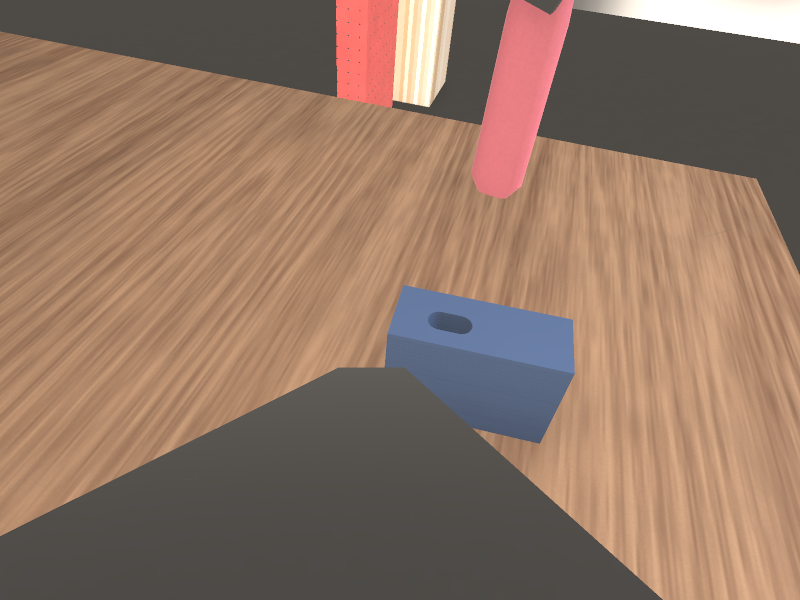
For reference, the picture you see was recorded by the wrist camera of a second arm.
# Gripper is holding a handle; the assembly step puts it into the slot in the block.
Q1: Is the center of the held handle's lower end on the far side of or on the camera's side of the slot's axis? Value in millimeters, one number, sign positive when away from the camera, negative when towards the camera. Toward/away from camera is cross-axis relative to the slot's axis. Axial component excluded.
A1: -0.1
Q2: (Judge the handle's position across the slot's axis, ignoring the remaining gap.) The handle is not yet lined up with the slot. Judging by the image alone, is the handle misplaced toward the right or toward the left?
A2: Toward the right
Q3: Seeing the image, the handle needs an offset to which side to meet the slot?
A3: The left
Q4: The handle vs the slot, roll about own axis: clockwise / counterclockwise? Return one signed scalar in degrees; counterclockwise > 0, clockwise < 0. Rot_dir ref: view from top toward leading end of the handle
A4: -13
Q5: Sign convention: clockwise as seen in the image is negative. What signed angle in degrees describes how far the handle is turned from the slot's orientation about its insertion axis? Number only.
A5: -13
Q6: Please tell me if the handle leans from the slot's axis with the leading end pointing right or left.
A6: Left
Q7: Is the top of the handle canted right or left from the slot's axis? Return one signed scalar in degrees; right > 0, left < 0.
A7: 2
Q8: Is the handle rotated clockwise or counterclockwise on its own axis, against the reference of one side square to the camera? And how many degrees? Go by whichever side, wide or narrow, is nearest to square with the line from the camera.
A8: Clockwise, 10 degrees
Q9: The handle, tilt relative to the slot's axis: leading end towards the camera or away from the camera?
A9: Towards
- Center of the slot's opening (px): [450, 322]
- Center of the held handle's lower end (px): [492, 192]
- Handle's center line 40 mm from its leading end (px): [535, 25]
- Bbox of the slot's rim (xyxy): [427, 311, 472, 333]
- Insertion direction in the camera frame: [-0.07, 0.72, 0.69]
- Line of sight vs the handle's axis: 66 degrees
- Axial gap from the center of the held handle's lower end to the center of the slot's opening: 51.6 mm
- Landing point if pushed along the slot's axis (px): [462, 325]
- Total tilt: 7 degrees
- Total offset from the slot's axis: 4.1 mm
